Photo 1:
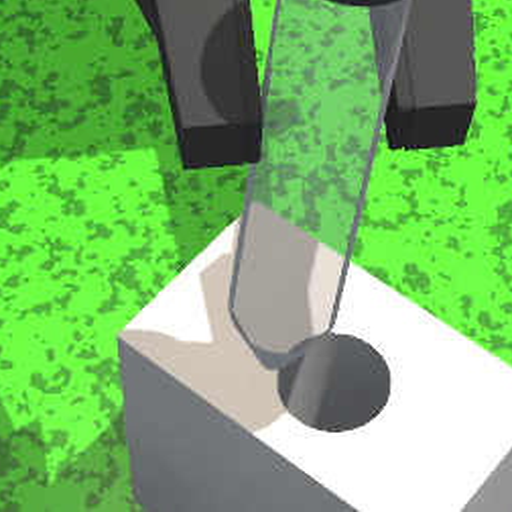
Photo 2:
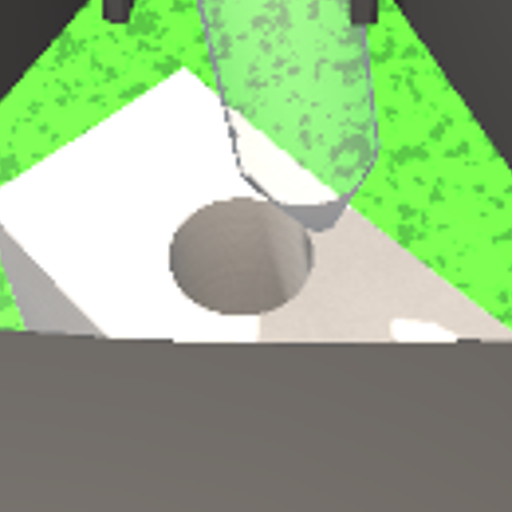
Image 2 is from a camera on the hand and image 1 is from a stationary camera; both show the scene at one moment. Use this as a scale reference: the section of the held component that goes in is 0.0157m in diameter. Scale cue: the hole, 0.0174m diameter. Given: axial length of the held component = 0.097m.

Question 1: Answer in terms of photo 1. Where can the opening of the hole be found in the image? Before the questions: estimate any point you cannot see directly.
(334,381)

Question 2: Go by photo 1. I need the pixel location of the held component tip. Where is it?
(272,359)

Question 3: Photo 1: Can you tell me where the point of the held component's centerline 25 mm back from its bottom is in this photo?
(291,261)

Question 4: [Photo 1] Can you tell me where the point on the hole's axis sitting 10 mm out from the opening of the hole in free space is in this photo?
(335,344)

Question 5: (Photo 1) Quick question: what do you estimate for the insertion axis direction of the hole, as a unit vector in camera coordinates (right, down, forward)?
[-0.03, 0.71, 0.70]

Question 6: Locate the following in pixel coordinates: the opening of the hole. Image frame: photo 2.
(240,255)

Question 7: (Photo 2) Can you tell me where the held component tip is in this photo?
(319,218)

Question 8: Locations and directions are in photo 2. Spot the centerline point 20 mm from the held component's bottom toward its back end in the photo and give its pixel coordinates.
(300,114)

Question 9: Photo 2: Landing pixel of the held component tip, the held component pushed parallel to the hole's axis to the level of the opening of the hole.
(319,253)

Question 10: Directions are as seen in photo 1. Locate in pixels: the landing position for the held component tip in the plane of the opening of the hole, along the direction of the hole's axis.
(272,389)

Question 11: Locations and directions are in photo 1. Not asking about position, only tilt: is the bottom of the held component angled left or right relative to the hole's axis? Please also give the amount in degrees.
6.1 degrees left

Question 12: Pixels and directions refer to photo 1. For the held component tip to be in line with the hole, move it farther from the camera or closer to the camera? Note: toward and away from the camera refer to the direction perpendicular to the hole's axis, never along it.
Farther

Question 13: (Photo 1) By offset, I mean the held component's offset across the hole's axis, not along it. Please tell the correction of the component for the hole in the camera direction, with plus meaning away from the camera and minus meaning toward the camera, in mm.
+2 mm

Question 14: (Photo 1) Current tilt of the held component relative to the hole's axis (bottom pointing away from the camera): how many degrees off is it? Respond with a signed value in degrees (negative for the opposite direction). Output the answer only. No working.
1.3

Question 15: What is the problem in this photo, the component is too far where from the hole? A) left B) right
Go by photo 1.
A

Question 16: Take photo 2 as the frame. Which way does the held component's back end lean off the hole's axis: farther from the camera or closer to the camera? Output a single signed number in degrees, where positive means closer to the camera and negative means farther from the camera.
-2.4

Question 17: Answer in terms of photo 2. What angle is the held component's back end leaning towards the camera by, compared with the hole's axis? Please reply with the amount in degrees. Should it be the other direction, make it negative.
-2.4
